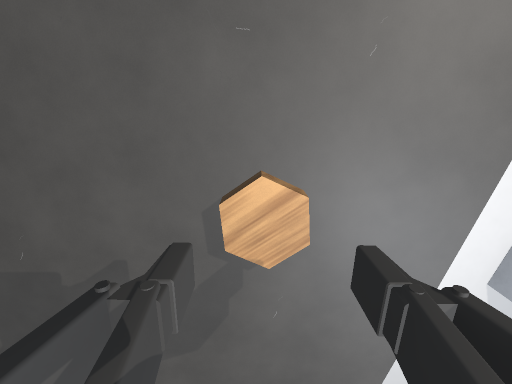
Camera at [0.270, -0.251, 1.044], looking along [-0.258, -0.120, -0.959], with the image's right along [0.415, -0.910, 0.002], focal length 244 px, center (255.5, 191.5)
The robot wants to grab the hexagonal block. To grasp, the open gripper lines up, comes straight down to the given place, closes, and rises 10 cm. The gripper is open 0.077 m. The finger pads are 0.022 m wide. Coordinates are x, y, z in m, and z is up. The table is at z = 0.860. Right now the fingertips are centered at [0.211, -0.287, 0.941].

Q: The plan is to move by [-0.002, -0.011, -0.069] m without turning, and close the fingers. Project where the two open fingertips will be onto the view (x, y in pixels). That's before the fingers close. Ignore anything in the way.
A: [228, 220] and [329, 222]

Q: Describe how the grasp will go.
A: A finger hits the hexagonal block on the way in.

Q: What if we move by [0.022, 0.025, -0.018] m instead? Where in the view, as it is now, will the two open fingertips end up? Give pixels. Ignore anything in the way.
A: [172, 194] and [321, 196]

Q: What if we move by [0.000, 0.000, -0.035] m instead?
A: [207, 232] and [331, 234]

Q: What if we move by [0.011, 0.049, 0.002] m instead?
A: [95, 207] and [271, 210]

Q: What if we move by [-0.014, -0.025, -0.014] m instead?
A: [232, 286] and [368, 288]

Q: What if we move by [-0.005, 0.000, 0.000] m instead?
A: [191, 274] and [348, 276]

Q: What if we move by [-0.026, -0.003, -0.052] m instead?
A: [202, 254] and [309, 255]
